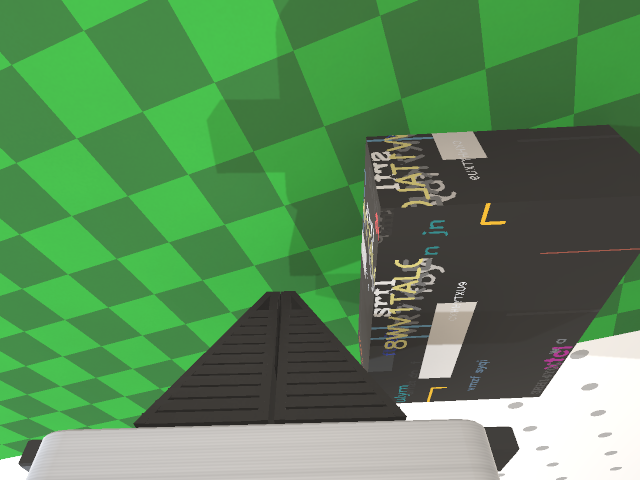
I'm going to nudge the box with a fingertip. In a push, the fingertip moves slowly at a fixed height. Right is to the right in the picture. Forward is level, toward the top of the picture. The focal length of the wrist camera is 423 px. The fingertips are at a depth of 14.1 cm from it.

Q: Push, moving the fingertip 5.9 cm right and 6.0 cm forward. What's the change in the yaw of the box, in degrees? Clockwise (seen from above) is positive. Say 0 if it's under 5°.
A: 38
